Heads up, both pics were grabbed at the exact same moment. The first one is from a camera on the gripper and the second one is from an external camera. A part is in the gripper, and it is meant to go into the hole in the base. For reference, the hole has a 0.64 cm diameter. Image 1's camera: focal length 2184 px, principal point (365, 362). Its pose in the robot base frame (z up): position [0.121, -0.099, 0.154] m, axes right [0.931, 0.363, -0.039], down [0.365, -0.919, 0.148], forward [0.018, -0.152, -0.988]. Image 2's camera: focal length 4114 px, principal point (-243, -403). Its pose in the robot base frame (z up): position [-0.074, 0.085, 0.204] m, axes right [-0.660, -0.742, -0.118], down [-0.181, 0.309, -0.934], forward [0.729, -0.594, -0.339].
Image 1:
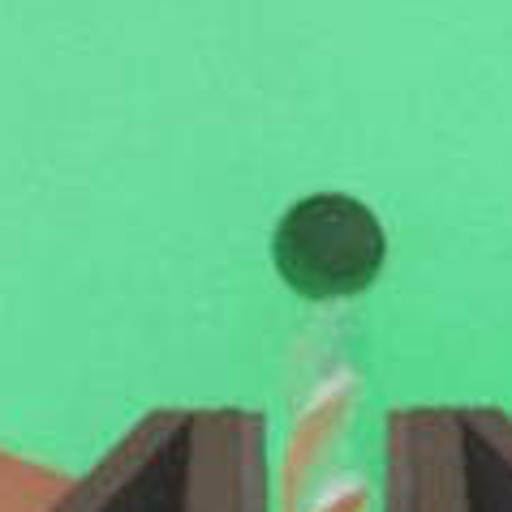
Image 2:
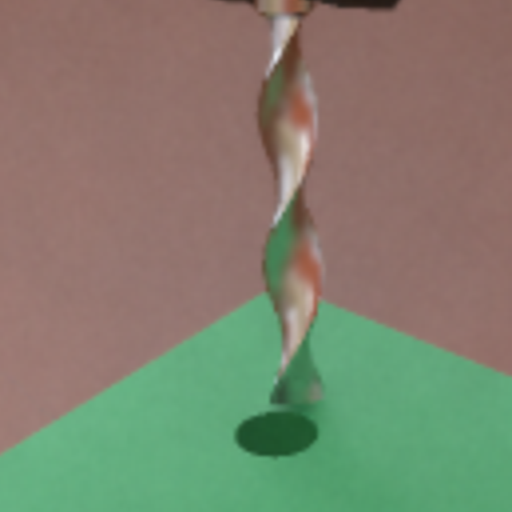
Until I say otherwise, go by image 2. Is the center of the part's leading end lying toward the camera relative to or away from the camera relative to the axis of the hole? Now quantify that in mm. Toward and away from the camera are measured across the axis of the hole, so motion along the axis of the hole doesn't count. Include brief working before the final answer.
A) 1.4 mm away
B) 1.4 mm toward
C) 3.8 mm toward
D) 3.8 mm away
Leading end at (297, 399), hole at (276, 434)
Gap along the axis ≈ 0.6 mm
Pushed straight in, it lands at (298, 405)
Its miss has a component of 26.9 px away from the camera
Scale that way ≈ 6.99 px/mm
Offset = 26.9 / 6.99 = 3.8 mm
=> D
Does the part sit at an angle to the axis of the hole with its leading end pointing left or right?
left
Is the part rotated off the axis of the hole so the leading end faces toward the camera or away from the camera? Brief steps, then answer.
If it were straight, the part would be seen about 59° from end-on
It's seen about 74° from end-on
Its tail end leans 74 - 59 = 15° away from the camera, so its leading end points toward the camera
=> toward
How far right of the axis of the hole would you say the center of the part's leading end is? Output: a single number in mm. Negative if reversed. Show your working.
Leading end at (297, 399), hole at (276, 434)
Gap along the axis ≈ 0.6 mm
Pushed straight in, it lands at (298, 405)
Its miss has a component of 23.7 px right
Scale that way ≈ 13.03 px/mm
Offset = 23.7 / 13.03 = 1.8 mm
=> 1.8
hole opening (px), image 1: (329, 248)
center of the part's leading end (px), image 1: (325, 324)
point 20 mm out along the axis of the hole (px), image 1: (305, 289)
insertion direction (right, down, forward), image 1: [0.04, -0.15, 0.99]
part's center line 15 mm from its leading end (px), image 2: (290, 208)
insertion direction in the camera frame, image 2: [0.12, 0.93, 0.34]
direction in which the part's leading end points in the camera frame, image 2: [0.05, 1.00, 0.09]
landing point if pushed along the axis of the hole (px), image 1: (325, 323)
